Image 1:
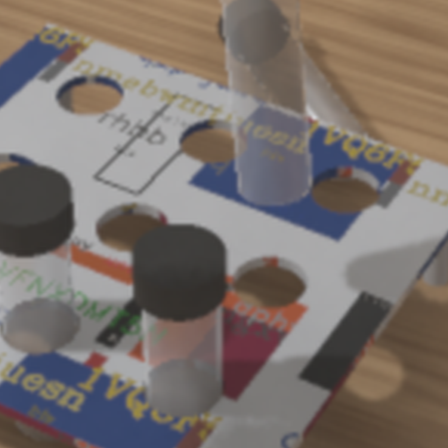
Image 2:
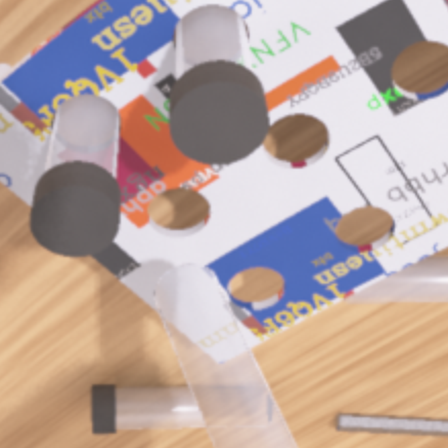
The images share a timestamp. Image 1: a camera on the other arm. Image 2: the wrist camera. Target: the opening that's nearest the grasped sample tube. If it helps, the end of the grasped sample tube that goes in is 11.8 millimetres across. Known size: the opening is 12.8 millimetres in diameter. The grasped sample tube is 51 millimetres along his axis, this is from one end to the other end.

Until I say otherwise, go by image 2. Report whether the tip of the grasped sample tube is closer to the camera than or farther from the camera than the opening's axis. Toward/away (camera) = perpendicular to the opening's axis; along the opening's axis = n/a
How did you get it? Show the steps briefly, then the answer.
Image 2: tip at (183, 285), opening at (179, 213)
Image 1: tip at (275, 190), opening at (269, 282)
Let g be the gap along the axis, d the offset away from image 2's camera, and s the offset to the right in image 2
s ≈ 0.2 mm
In image 2 it looks 13.1 mm out along the axis: 0.62 g + 0.79 d = 13.1
In image 1 it looks 0.7 mm across the axis (right is positive): 0.91 d - 0.42 s = 0.7
Solving: g = 20.0 mm, d = 0.9 mm
=> farther
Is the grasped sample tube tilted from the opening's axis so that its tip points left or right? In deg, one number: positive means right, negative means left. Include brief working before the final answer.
Tip at (183, 285)
30 mm back along its center line: (239, 412)
If it were straight, that would be at (191, 417)
The difference has a component of 49.1 px right
At about 6.3 px/mm, that's 49.1 / 6.3 = 7.8 mm
Its tail end leans asin(7.8 / 30) = 15° that way, so its tip points left
=> -15
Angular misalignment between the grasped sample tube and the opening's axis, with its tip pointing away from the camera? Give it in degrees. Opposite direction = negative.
-2
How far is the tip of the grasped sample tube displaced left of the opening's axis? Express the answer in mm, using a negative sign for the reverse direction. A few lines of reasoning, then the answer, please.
Tip at (183, 285), opening at (179, 213)
Gap along the axis ≈ 20.0 mm
Pushed straight in, it lands at (180, 216)
Its miss has a component of 1.2 px right
Scale that way ≈ 5.06 px/mm
Offset = 1.2 / 5.06 = 0.2 mm
=> -0.2
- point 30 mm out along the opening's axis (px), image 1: (271, 146)
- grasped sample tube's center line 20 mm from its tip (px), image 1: (266, 77)
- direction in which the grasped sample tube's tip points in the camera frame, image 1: [0.05, 0.90, 0.44]
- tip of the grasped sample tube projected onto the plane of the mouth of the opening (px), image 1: (274, 279)
